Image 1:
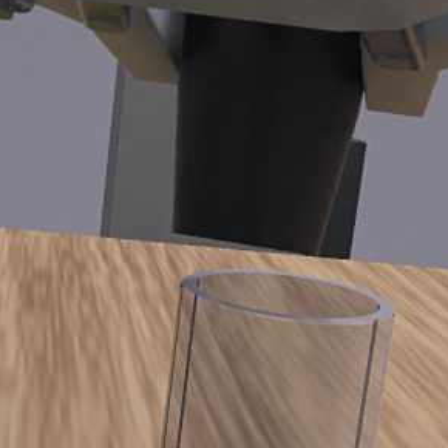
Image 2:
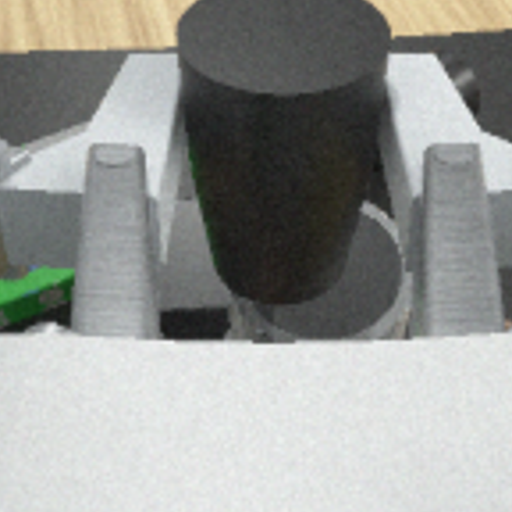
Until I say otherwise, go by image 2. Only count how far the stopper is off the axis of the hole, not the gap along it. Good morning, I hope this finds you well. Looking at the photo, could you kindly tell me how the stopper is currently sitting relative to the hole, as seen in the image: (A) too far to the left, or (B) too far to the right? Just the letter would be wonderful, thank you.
A
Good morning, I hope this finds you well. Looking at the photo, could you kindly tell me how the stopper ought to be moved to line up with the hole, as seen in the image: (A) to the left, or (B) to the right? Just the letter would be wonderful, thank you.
B
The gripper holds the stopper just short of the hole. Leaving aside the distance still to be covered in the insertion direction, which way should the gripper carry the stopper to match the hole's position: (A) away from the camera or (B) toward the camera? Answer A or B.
A
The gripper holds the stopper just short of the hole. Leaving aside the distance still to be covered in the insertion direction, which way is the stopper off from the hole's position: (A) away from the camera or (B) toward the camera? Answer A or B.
B
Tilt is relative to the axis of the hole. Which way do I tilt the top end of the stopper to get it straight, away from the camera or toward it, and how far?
Toward the camera, 11 degrees
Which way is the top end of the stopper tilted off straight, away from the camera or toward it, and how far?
Away from the camera, 11 degrees
